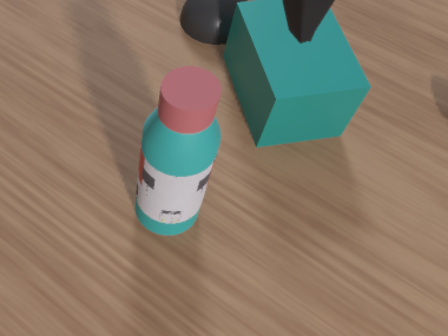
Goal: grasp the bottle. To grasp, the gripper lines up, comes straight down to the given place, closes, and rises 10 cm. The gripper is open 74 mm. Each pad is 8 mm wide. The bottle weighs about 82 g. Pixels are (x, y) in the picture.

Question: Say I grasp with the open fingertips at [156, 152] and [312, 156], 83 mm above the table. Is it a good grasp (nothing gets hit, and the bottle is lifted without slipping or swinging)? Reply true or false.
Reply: false
